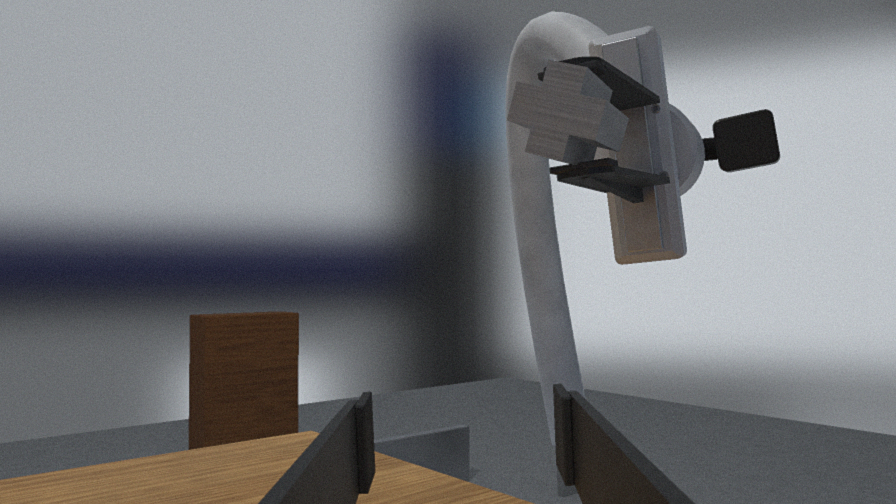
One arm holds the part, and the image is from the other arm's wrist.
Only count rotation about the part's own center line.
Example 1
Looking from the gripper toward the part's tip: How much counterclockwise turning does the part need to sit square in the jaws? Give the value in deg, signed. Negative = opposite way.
-23
